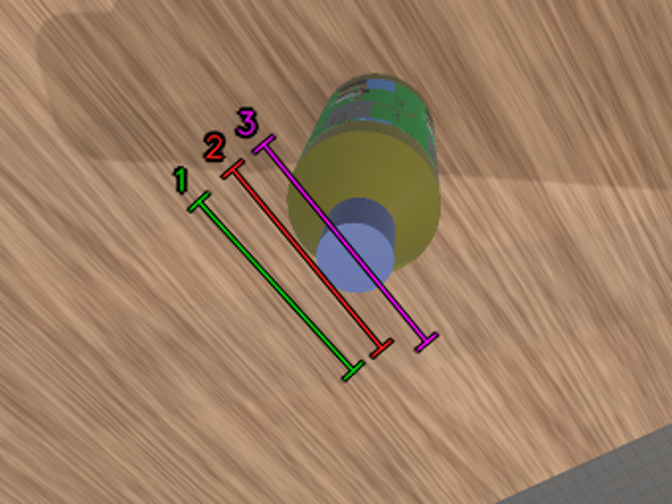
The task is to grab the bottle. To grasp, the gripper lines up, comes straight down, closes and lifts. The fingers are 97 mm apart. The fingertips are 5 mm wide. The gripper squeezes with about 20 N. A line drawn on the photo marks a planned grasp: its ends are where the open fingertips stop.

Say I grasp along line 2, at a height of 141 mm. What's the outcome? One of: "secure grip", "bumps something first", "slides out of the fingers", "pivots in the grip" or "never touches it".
never touches it
